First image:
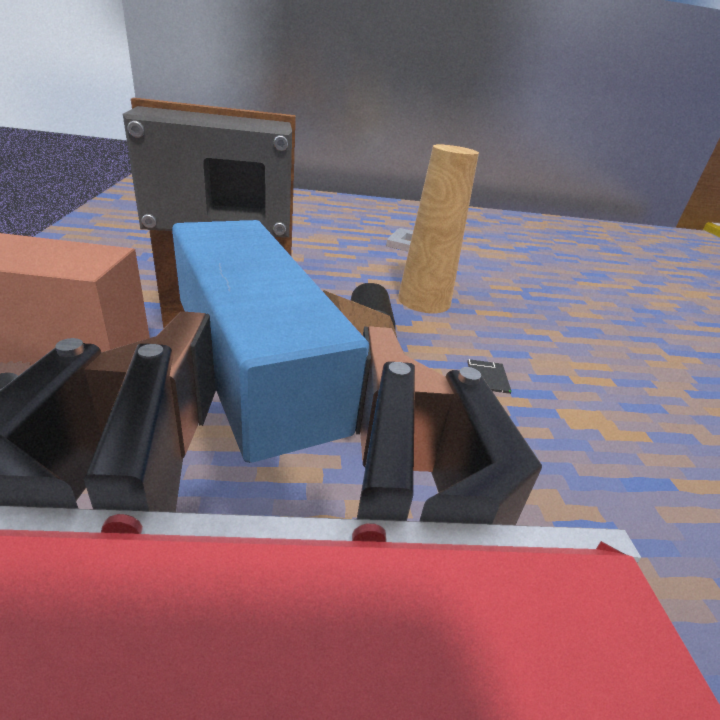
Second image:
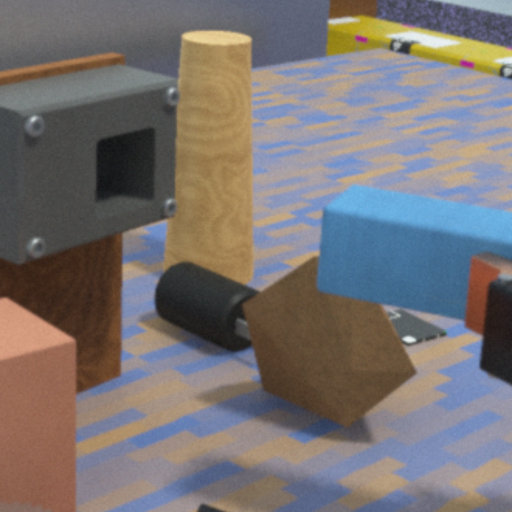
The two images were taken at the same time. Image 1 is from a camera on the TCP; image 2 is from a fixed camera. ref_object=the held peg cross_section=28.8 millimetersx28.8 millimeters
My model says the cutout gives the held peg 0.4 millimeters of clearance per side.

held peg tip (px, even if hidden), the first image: [220, 261]
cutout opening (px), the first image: [235, 191]
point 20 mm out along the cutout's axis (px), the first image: [233, 202]
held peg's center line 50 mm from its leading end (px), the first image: [264, 334]
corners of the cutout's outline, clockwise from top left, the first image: [202, 157], [265, 162], [265, 221], [207, 218]
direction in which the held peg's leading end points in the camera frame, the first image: [-0.46, -0.55, 0.70]
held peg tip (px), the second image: [333, 236]
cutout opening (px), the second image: [125, 172]
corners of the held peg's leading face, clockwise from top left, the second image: [322, 208], [350, 186], [343, 262], [316, 288]
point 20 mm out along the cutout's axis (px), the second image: [166, 185]
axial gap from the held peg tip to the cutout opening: 93.7 mm
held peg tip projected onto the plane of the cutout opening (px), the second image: [125, 172]
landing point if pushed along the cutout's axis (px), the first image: [235, 190]
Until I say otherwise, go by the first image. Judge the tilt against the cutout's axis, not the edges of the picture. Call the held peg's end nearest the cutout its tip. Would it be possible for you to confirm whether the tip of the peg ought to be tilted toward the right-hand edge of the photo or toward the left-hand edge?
It ought to be tilted toward the right-hand edge.
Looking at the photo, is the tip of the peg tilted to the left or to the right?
To the left.
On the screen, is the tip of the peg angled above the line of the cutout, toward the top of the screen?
Yes
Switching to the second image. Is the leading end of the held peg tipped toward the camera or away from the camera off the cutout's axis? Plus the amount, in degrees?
toward, 17°
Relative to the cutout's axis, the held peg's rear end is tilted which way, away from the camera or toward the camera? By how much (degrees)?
away, 17°
